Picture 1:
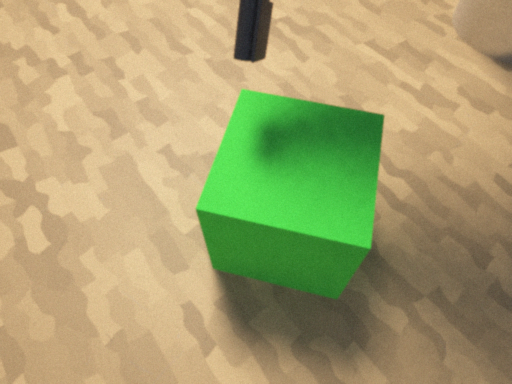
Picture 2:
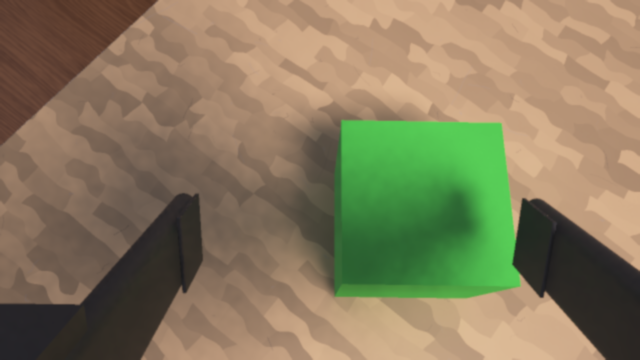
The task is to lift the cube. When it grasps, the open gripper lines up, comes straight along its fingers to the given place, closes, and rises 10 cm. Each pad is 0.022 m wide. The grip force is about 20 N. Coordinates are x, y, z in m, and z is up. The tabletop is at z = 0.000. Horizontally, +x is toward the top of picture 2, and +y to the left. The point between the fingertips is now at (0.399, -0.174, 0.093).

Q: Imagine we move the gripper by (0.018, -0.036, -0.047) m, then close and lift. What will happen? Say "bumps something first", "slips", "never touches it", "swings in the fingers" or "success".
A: success

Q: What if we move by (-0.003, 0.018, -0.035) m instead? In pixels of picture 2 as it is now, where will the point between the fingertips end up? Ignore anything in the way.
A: (303, 256)

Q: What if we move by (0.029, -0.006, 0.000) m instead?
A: (375, 142)

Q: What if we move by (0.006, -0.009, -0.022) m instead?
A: (378, 227)

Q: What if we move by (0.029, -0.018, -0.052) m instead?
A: (388, 189)

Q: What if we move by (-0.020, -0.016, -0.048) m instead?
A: (390, 305)

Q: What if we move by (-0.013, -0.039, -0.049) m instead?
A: (447, 288)

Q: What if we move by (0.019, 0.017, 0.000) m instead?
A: (305, 171)

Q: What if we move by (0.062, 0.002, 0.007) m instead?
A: (349, 42)
